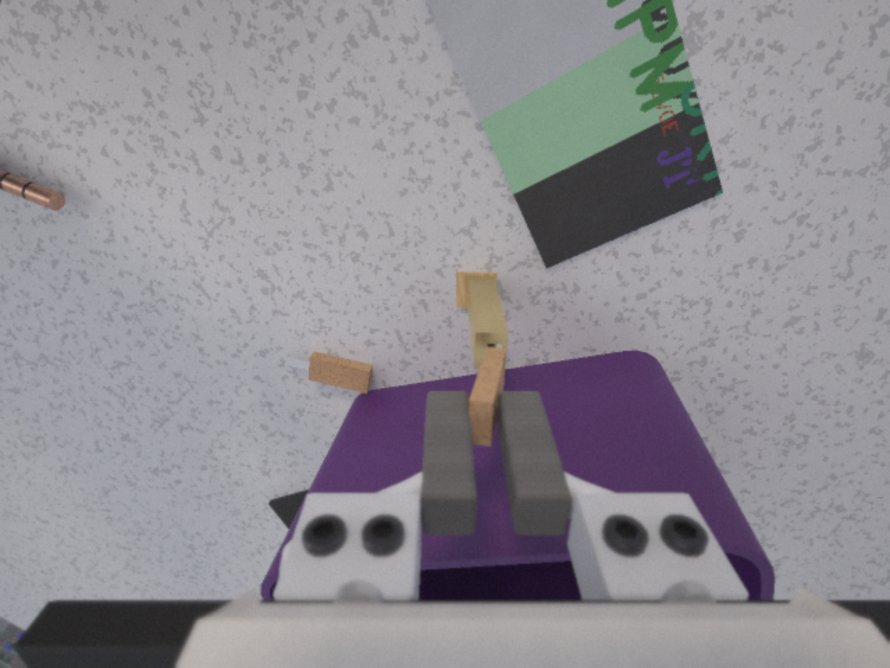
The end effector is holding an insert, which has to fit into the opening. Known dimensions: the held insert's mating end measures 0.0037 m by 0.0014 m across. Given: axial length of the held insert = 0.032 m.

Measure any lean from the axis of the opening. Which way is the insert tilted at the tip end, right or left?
Right

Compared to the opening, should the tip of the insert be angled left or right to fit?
Left.

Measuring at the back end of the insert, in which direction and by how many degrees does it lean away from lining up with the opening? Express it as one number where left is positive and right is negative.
+12.1°

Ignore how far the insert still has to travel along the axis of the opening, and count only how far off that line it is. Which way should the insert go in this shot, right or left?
It should go left.

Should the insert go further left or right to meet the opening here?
left

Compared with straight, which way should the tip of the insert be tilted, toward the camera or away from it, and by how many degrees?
Toward the camera, 4.9°

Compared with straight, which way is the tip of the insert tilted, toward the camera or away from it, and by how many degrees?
Away from the camera, 4.9°
